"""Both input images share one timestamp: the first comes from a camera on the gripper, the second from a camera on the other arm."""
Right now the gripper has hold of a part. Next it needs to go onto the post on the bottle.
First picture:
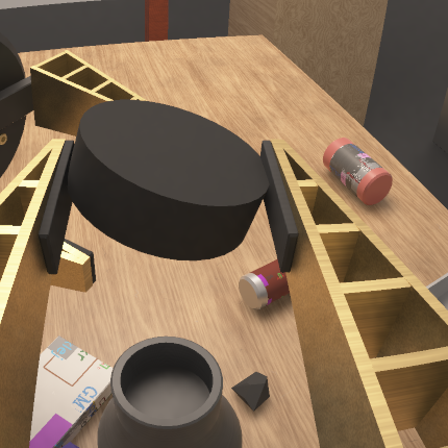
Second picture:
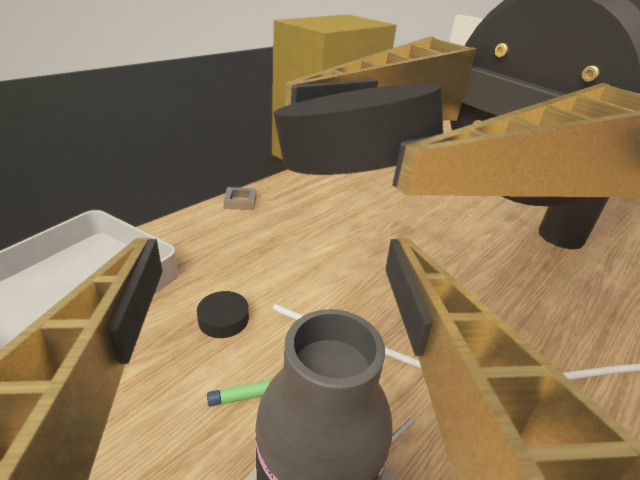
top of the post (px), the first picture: (166, 378)
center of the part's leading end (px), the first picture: (159, 197)
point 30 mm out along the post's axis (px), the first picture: (164, 326)
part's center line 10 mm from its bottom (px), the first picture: (171, 161)
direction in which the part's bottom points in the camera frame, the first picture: [-0.34, 0.86, 0.39]
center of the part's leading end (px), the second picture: (361, 151)
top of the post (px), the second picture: (335, 343)
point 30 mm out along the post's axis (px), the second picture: (343, 283)
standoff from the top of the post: 78.2 mm
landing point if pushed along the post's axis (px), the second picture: (334, 344)
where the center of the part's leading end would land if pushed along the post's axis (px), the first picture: (165, 377)

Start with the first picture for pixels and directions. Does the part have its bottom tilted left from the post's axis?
yes

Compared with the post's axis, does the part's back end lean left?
no

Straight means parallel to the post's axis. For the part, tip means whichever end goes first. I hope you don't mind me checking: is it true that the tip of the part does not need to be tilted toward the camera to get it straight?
Yes

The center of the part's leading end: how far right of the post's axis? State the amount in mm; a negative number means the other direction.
-0.4

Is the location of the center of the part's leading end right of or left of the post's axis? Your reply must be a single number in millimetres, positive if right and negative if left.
-0.4
